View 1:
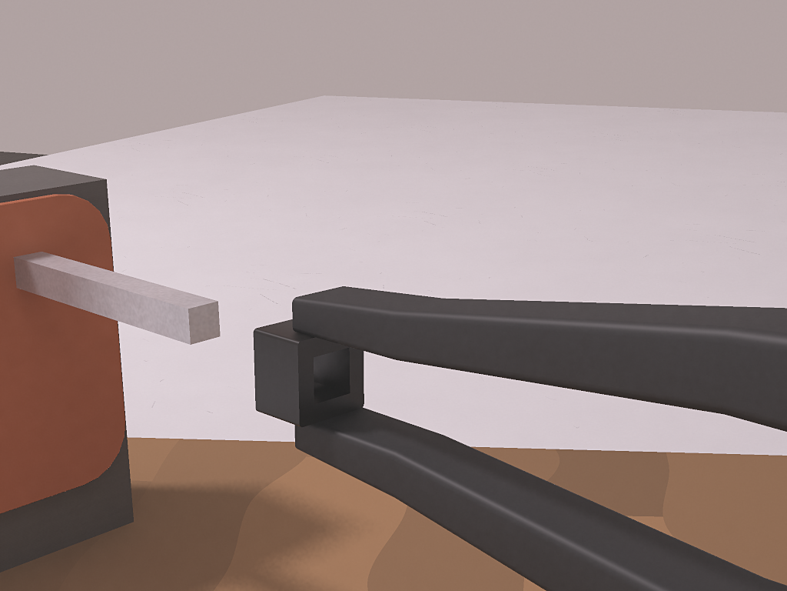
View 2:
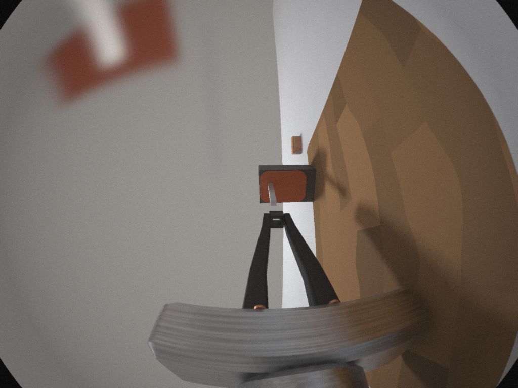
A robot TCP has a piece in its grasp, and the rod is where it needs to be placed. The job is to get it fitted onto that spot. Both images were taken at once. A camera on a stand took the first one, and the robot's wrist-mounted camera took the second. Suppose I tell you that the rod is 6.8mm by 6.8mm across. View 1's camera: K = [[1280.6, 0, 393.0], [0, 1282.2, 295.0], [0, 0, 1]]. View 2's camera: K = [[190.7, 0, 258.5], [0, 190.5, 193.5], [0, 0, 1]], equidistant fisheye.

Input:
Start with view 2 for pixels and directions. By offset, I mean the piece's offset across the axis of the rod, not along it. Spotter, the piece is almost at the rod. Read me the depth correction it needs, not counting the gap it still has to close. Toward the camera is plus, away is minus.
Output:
+3.5 mm
